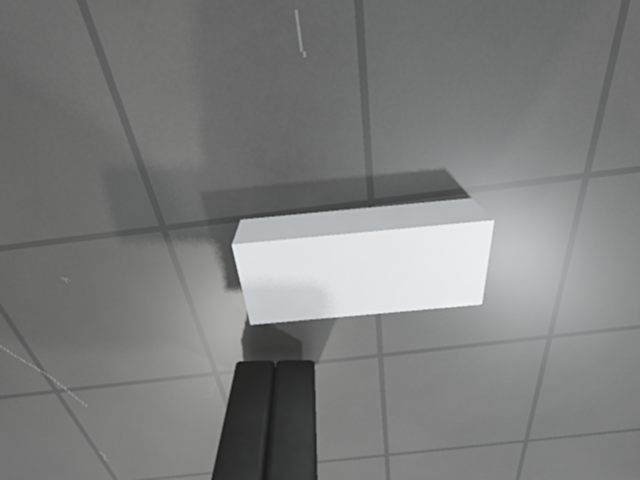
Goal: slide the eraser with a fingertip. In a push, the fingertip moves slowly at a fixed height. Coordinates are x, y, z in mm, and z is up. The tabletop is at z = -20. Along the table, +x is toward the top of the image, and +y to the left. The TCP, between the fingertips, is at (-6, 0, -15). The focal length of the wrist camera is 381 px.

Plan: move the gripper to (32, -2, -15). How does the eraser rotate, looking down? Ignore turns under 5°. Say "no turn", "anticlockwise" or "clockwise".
clockwise
